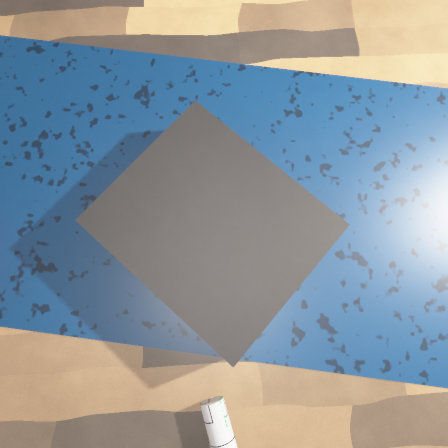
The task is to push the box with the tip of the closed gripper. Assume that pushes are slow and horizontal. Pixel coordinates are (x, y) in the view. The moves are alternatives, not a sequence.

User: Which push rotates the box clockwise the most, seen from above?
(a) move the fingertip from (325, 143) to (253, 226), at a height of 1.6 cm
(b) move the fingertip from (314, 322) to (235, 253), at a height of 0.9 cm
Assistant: (a)

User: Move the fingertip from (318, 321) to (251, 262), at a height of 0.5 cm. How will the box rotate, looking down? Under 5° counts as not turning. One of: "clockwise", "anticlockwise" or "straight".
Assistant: straight

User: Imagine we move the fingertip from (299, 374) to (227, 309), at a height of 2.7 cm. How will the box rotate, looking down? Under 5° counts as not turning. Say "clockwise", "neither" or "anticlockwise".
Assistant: clockwise

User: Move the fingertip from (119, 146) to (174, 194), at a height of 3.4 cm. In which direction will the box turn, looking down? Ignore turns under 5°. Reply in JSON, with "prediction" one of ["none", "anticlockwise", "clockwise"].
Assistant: {"prediction": "none"}

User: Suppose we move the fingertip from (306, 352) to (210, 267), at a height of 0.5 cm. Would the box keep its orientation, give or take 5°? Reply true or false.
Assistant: false

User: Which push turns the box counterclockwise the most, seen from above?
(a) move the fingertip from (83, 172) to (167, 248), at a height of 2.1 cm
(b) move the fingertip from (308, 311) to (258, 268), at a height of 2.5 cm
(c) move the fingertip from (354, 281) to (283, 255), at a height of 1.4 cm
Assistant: (a)

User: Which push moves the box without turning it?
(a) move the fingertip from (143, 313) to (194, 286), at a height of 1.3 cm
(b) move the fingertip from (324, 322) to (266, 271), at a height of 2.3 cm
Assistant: (b)
